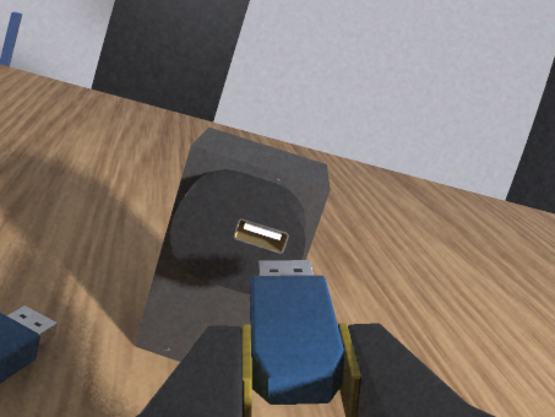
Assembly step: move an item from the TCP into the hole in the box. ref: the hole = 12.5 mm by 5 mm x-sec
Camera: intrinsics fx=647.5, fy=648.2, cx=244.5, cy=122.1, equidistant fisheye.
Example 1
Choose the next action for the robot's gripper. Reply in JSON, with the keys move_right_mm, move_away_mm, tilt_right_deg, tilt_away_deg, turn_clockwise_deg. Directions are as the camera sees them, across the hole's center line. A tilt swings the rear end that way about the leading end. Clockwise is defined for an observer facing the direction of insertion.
{"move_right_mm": -6.8, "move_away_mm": -1.6, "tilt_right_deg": -6, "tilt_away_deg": -3, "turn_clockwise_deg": 17}
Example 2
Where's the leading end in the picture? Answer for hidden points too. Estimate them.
(284, 268)
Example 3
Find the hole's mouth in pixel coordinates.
(261, 236)
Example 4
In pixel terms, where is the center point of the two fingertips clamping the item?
(293, 347)
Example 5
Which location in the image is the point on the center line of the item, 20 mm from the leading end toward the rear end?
(289, 311)
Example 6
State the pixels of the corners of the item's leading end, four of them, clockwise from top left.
(258, 260), (310, 259), (310, 277), (258, 277)
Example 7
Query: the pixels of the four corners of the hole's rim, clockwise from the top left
(240, 219), (287, 234), (281, 252), (234, 237)
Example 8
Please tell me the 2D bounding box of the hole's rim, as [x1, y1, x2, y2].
[234, 219, 287, 252]
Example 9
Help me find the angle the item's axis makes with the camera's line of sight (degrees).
26°
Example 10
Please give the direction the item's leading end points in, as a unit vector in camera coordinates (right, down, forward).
[0.00, -0.22, 0.98]
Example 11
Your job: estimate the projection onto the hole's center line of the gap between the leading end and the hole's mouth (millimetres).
16 mm
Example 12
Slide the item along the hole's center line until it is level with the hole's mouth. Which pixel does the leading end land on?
(286, 246)
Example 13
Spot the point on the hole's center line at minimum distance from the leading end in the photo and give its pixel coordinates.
(256, 257)
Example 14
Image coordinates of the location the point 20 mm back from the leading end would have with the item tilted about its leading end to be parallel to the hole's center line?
(280, 304)
